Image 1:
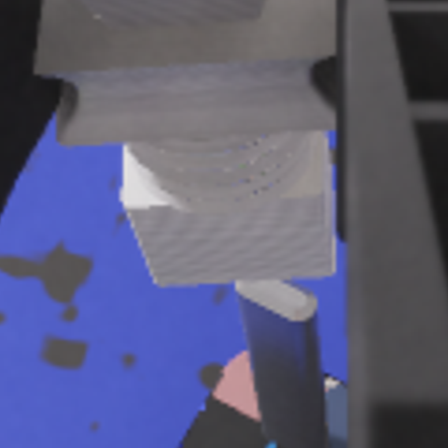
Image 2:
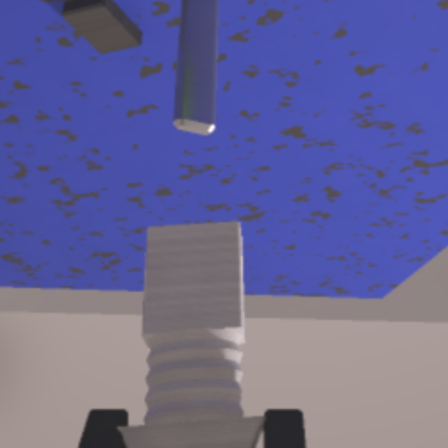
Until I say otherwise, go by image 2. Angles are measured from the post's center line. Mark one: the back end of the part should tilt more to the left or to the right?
left
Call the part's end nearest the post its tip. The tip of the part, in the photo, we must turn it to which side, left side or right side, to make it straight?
right
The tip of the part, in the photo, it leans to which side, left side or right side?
left
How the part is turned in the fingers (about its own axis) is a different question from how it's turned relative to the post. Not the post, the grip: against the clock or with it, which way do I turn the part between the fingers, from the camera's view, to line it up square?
with
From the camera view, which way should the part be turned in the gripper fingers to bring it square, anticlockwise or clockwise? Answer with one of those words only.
clockwise
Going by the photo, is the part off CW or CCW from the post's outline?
It's off 30° CCW.
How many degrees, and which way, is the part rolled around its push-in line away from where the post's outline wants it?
30° counterclockwise.
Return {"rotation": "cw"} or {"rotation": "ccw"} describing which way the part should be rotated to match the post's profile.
{"rotation": "cw"}
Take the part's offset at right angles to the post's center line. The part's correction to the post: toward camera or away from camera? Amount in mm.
Away from camera, 3.9 mm.
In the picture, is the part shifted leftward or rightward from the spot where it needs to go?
It's shifted rightward.
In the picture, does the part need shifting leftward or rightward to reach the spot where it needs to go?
It needs shifting leftward.
